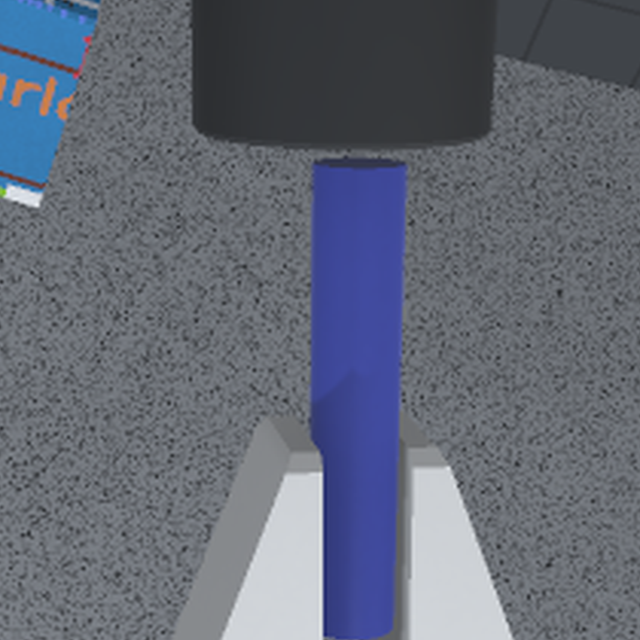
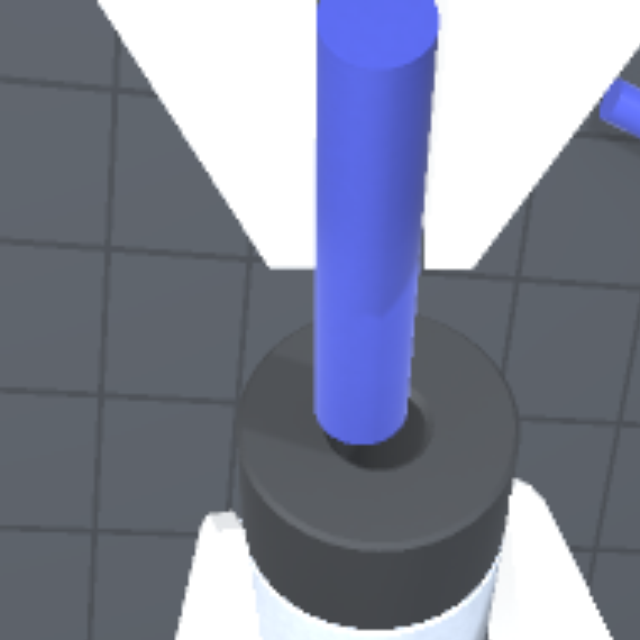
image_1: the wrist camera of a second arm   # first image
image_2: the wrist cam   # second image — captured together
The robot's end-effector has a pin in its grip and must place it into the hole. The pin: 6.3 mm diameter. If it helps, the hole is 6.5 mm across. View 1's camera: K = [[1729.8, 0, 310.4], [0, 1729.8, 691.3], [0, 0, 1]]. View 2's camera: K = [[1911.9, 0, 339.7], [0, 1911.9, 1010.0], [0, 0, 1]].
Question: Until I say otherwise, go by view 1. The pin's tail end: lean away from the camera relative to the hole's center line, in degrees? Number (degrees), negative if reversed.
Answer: -1.2

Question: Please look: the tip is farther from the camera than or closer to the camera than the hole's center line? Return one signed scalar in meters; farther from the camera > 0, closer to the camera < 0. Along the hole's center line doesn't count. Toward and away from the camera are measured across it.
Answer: +0.0004

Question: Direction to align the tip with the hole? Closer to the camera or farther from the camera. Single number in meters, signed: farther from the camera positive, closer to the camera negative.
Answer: -0.0004
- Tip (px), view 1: (359, 162)
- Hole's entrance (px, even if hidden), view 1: (341, 132)
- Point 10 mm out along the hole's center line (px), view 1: (339, 286)
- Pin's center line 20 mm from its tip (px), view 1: (354, 457)
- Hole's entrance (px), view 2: (378, 424)
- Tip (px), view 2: (360, 404)
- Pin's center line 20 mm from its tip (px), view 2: (370, 195)
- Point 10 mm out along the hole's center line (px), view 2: (384, 327)
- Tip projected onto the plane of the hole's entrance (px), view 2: (360, 422)
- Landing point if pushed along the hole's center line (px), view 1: (360, 131)
